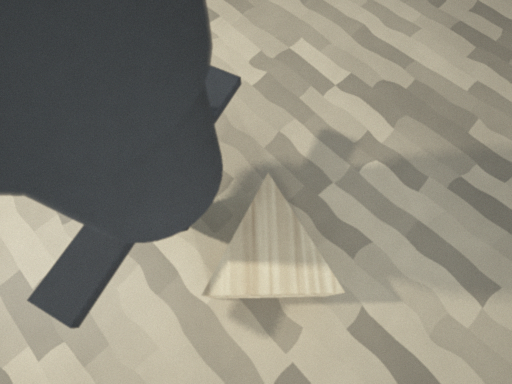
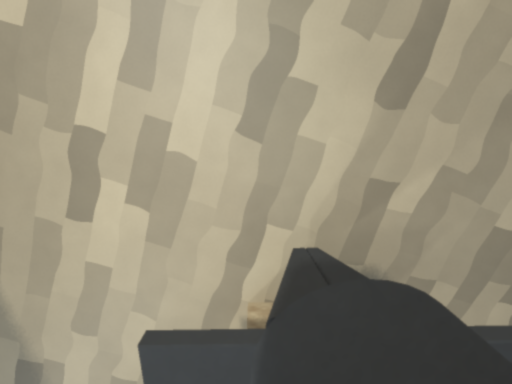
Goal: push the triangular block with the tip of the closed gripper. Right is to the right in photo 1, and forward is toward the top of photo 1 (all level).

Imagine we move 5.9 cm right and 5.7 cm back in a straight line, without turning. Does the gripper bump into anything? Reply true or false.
true
